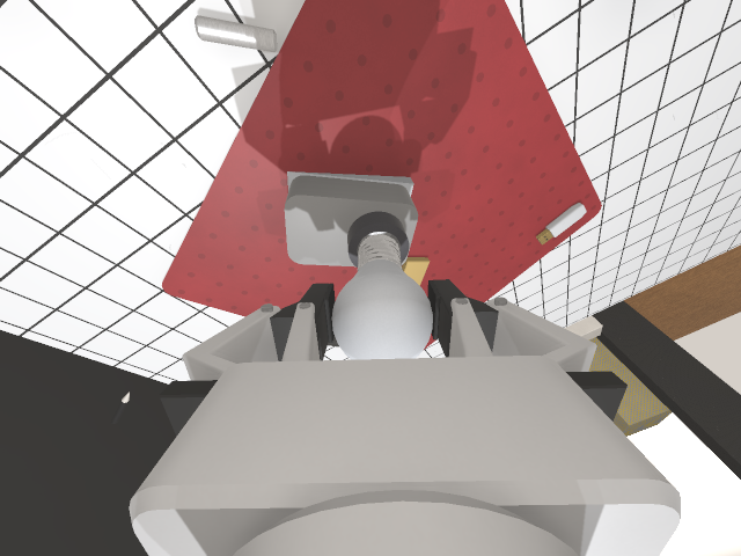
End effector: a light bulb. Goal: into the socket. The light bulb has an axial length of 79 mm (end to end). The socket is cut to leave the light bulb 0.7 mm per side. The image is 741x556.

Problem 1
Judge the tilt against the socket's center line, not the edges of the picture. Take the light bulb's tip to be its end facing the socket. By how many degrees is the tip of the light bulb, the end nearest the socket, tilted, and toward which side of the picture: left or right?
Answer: 5° to the right
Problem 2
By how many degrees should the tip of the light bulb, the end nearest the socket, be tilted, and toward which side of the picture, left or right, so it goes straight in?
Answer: 5° to the left
